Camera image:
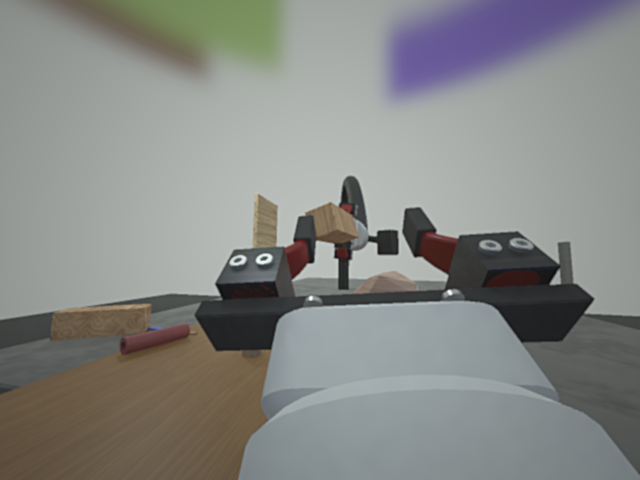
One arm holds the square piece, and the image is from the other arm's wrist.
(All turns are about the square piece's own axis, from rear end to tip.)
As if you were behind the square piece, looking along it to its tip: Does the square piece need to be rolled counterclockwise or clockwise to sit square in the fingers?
counterclockwise
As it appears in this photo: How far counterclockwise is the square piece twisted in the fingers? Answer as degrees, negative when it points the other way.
23
